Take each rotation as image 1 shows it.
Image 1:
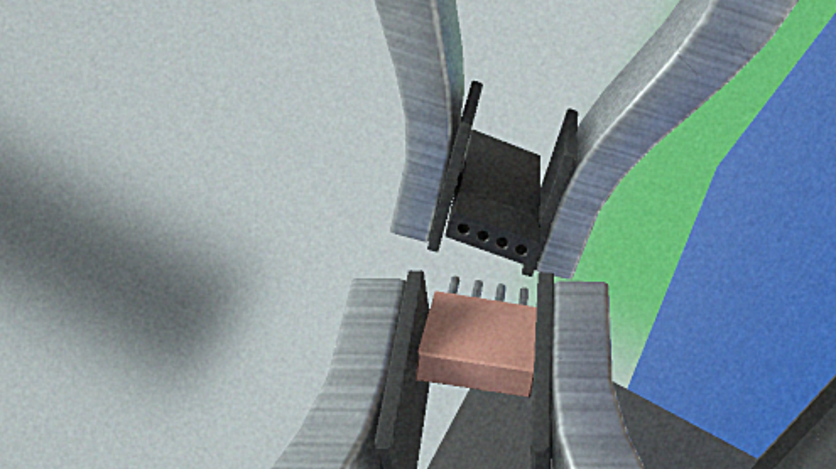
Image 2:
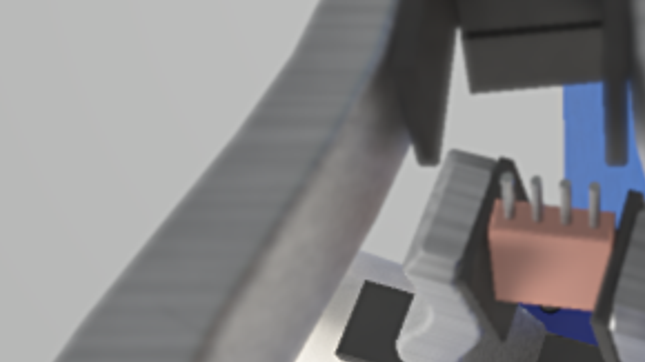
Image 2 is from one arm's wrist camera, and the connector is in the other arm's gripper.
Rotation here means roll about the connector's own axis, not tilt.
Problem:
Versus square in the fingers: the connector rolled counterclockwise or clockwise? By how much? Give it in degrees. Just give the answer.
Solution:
10° clockwise

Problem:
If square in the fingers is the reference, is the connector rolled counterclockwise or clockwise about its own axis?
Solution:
Clockwise
